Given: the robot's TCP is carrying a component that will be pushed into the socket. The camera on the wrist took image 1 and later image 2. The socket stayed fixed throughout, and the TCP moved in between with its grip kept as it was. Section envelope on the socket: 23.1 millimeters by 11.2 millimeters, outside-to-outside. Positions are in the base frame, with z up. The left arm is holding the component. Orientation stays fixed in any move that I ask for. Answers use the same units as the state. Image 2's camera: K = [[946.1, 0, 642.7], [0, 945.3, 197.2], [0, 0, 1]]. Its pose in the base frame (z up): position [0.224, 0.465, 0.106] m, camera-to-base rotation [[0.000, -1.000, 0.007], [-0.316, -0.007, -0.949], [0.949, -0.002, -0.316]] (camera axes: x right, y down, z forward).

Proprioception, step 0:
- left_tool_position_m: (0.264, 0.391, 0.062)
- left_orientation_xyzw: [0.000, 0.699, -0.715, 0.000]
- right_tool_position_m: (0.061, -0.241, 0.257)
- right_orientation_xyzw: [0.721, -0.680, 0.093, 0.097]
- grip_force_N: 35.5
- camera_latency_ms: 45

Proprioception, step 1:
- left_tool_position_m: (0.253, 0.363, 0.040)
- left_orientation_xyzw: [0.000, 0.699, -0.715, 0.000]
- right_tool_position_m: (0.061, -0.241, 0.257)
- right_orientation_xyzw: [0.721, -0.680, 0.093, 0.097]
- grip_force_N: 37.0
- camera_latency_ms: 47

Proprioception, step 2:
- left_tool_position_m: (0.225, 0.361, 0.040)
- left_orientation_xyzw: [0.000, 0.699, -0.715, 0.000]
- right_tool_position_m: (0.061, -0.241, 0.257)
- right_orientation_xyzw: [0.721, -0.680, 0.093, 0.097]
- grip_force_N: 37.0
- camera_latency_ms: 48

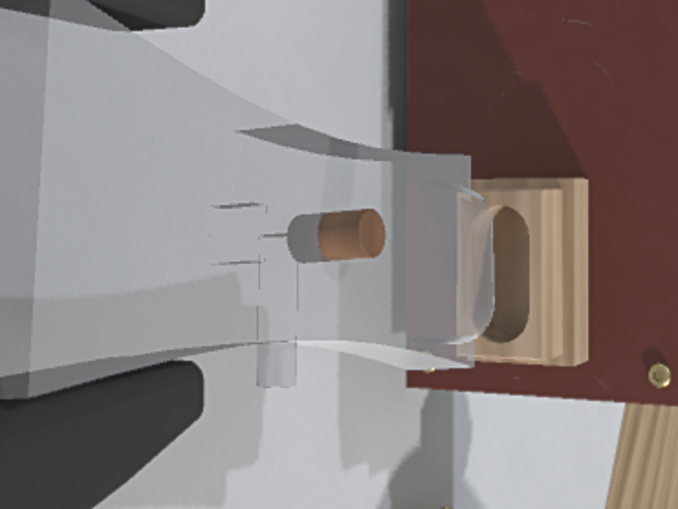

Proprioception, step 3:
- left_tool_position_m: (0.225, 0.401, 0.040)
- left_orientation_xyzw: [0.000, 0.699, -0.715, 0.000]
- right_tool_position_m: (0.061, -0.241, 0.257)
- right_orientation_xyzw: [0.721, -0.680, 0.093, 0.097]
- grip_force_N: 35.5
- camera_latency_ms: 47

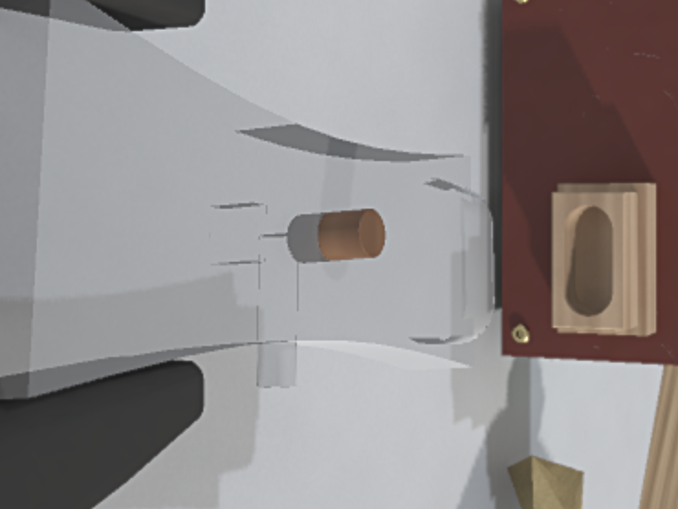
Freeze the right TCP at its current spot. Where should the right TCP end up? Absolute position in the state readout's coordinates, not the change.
(0.061, -0.241, 0.257)
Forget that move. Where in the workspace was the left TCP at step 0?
(0.264, 0.391, 0.062)
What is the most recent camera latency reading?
47 ms
